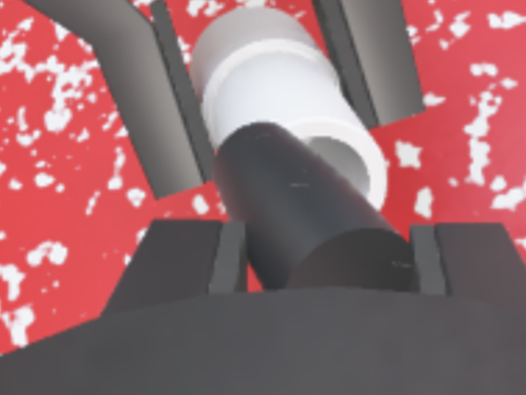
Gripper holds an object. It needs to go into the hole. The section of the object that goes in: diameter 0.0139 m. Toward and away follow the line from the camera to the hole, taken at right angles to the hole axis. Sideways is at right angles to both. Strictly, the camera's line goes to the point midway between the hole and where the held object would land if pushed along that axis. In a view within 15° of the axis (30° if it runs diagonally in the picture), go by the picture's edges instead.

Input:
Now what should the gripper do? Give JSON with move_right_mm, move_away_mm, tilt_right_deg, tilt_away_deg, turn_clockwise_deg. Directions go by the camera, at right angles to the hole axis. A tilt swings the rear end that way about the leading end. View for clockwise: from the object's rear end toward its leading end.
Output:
{"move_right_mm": 5.1, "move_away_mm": 7.1, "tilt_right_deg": -8, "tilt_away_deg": -10, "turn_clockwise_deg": 0}
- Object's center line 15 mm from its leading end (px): [303, 227]
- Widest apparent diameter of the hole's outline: 115 px
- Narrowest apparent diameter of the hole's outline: 101 px
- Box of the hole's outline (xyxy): [258, 136, 369, 240]
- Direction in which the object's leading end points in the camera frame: [-0.39, -0.47, 0.79]
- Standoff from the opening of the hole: 1.3 mm
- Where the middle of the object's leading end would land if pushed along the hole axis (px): [254, 159]
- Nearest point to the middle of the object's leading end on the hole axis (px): [316, 193]
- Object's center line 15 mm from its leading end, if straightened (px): [278, 218]
